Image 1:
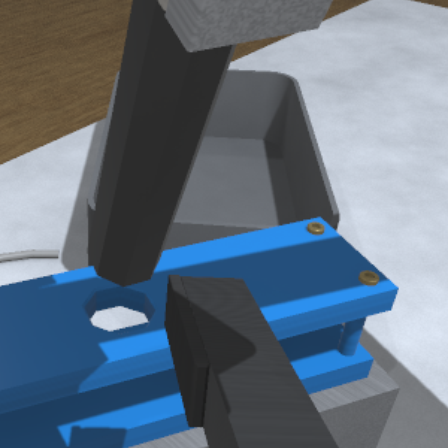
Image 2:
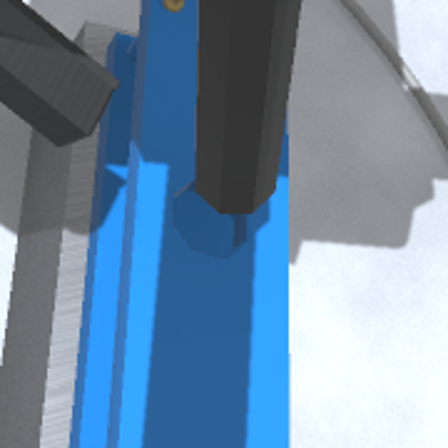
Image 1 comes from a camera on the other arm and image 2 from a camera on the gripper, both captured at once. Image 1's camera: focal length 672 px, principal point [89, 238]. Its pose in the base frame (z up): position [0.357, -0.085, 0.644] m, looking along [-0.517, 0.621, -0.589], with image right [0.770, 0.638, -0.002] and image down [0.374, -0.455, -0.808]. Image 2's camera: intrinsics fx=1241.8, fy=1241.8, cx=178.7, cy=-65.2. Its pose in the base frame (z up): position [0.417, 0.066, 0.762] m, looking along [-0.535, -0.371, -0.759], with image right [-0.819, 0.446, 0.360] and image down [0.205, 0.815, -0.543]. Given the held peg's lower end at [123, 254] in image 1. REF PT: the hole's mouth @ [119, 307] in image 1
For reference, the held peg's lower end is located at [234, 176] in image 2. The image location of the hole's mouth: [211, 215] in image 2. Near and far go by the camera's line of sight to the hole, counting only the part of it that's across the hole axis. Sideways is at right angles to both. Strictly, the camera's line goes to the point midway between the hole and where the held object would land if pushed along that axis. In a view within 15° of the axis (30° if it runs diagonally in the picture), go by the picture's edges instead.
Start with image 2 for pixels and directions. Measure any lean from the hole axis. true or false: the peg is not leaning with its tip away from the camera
false
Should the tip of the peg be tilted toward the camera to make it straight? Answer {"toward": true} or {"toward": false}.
{"toward": true}
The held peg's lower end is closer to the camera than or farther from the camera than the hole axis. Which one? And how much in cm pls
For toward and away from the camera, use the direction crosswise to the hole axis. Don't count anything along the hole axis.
0.13 cm closer
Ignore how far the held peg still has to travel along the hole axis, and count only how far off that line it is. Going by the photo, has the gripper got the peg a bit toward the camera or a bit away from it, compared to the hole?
A bit toward the camera, 1.3 mm.
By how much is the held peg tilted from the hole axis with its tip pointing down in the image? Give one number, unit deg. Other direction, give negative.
16.8
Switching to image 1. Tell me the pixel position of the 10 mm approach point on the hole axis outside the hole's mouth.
[120, 277]
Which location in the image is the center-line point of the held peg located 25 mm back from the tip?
[141, 190]
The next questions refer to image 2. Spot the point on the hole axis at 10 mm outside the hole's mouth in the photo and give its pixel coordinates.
[229, 197]
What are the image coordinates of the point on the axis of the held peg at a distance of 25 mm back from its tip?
[239, 115]
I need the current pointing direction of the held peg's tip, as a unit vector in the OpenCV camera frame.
[0.00, 0.61, 0.79]
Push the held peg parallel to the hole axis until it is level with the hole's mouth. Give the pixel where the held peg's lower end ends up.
[200, 211]
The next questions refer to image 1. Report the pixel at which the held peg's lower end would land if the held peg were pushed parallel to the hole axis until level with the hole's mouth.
[121, 314]
